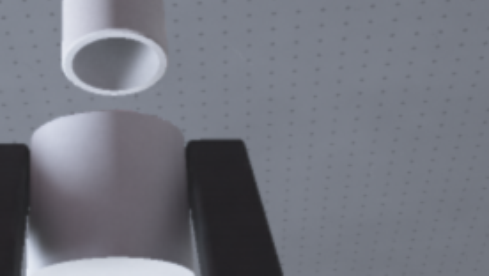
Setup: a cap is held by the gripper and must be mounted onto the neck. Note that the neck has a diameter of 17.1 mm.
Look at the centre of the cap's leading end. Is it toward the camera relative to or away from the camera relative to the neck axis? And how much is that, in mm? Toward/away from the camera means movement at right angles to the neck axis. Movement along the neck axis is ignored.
Away, 0.1 mm
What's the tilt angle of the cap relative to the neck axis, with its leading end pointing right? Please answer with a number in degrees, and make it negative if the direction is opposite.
0
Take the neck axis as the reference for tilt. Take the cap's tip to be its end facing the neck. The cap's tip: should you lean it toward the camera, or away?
away
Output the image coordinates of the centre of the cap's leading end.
(107, 140)
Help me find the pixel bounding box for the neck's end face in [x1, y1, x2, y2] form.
[62, 30, 168, 96]
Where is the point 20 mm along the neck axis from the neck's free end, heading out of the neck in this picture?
(119, 179)
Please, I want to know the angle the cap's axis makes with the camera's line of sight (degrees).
68°
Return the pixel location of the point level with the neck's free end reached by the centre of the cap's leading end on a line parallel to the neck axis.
(105, 65)
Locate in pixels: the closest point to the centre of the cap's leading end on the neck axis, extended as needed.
(117, 139)
